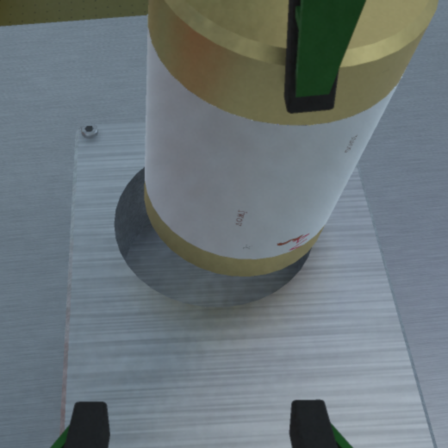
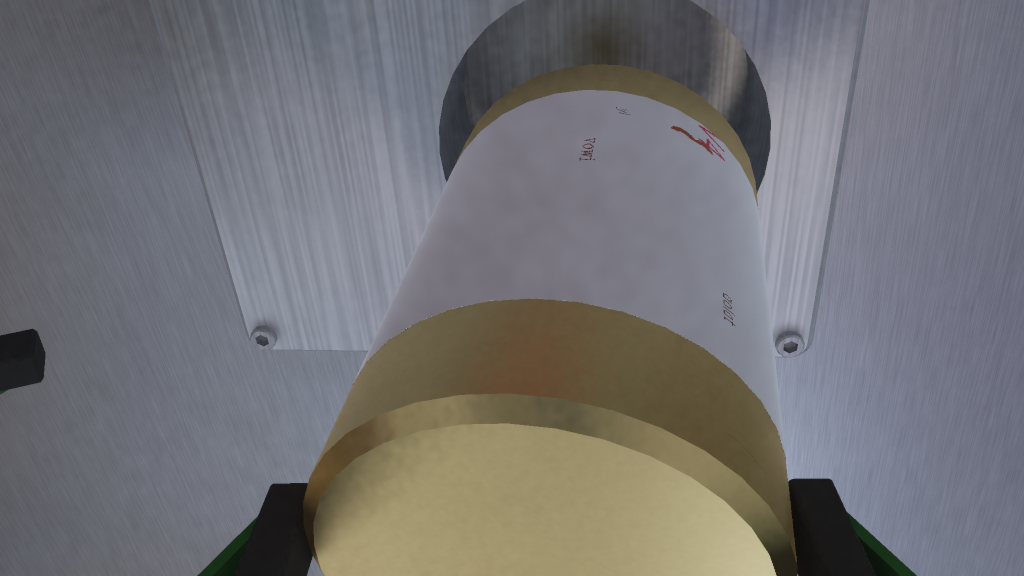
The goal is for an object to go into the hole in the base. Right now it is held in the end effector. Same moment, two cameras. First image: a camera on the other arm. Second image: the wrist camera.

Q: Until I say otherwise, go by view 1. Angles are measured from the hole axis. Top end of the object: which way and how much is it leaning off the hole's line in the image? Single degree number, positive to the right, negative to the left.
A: 5°
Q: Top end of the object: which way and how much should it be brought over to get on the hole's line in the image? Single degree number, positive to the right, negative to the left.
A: -5°
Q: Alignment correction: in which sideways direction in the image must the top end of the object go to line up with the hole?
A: Left
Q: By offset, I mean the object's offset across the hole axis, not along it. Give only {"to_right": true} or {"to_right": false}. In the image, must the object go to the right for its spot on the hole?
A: {"to_right": false}
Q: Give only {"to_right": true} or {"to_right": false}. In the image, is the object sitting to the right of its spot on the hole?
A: {"to_right": true}
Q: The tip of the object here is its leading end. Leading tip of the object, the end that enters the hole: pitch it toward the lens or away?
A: Toward the lens
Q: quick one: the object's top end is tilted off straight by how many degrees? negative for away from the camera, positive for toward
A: +4°
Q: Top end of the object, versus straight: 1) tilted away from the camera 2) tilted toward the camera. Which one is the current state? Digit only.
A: 2
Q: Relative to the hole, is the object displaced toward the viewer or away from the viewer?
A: Away from the viewer
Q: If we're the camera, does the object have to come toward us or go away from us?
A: toward us
